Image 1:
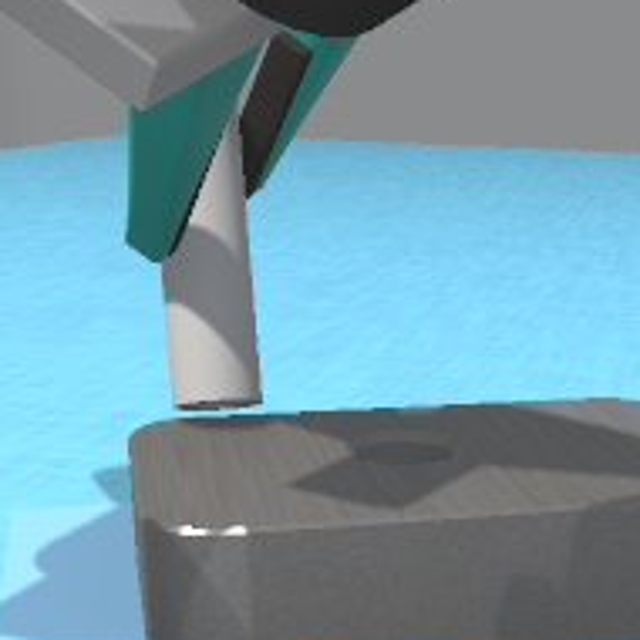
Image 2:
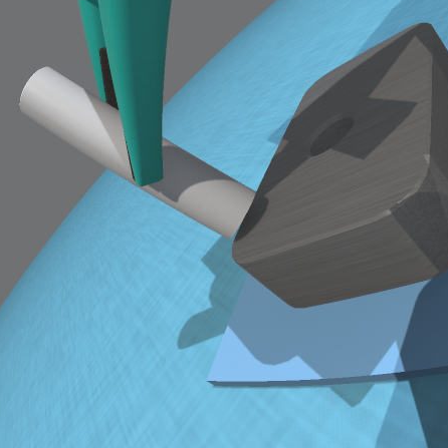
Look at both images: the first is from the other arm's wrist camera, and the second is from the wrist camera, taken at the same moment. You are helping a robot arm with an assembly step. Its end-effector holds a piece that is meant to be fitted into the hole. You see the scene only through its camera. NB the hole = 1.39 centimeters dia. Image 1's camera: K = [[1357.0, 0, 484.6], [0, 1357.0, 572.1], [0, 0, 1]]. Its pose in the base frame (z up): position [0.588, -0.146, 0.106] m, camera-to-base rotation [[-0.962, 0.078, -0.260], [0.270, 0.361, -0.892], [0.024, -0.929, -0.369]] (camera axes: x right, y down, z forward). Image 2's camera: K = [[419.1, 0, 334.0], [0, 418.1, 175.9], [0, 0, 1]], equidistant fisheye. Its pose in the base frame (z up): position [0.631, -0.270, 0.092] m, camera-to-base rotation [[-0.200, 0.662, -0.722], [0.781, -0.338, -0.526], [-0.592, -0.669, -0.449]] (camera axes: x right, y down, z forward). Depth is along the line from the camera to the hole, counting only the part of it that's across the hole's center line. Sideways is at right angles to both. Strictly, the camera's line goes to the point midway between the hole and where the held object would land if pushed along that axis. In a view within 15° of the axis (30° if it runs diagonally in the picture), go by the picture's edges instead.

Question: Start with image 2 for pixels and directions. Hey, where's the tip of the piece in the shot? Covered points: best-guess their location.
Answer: (242, 215)

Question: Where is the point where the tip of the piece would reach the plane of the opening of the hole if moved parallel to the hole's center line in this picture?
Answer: (249, 222)

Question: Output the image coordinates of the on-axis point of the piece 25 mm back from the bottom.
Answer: (148, 161)

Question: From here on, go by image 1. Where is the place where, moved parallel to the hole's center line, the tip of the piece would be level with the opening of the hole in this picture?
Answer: (218, 421)

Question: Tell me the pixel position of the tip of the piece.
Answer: (218, 405)

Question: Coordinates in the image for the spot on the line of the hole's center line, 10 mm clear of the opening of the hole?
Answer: (403, 374)

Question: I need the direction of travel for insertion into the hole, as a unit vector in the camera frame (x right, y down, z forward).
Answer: [-0.02, 0.93, 0.37]

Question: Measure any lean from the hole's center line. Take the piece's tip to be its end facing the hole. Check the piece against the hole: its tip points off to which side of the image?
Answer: Right

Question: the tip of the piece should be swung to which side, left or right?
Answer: left

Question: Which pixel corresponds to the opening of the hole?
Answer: (403, 446)

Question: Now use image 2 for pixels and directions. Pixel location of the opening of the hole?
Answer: (328, 133)

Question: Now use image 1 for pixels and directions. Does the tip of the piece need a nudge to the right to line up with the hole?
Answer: Yes

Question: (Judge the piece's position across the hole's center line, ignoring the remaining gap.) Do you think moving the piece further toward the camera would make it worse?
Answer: No

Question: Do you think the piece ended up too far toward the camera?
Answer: No

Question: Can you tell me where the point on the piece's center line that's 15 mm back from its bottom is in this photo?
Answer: (209, 300)

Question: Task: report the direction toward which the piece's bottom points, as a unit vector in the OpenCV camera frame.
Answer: [0.08, 1.00, 0.02]

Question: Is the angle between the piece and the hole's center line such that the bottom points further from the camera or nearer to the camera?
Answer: Nearer
